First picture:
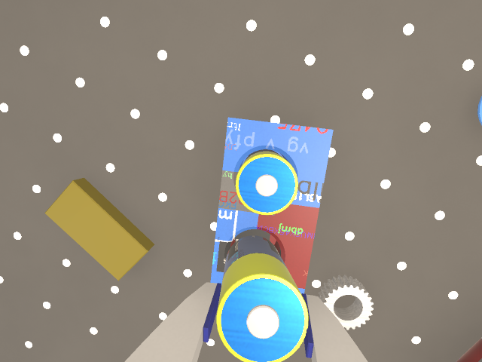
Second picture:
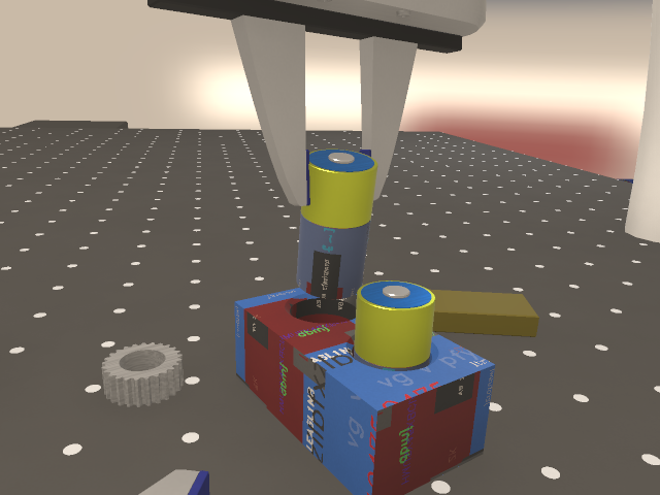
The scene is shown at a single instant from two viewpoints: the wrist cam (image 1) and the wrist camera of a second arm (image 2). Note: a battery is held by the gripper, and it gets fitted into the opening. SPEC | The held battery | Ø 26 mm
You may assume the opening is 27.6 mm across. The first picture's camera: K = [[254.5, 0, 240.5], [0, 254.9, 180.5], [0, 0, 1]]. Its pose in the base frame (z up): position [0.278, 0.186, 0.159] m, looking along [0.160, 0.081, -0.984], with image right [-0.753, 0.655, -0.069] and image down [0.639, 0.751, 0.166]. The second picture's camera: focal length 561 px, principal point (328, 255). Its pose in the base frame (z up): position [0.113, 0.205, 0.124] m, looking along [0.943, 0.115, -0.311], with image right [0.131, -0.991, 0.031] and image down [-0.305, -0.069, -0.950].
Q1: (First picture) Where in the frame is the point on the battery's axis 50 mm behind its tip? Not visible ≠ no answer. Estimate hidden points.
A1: (262, 320)
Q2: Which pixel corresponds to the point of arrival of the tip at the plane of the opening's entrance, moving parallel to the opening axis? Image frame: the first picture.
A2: (253, 252)
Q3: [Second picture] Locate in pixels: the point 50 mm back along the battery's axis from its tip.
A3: (341, 159)
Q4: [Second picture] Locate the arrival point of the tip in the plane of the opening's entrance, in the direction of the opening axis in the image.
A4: (328, 307)
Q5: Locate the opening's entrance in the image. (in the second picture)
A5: (324, 306)
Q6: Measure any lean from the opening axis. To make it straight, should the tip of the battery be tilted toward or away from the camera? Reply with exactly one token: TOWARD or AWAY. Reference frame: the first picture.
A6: TOWARD
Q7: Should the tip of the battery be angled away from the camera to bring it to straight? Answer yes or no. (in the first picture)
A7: no
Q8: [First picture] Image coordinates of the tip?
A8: (253, 262)
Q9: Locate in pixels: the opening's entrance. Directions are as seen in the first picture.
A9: (254, 255)
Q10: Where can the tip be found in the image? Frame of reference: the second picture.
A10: (329, 282)
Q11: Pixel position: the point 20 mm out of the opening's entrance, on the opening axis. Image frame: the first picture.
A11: (253, 276)
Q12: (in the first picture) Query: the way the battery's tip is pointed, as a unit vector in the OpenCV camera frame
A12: [-0.01, 0.00, 1.00]
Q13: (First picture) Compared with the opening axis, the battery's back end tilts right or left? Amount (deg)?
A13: right, 4 degrees
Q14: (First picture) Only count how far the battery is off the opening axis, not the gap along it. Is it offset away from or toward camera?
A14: Toward
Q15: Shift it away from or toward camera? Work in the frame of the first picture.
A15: Away
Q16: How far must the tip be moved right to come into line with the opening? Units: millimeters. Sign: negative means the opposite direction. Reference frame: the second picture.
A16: -1.7
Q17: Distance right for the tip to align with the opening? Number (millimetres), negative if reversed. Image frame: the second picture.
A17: -1.7
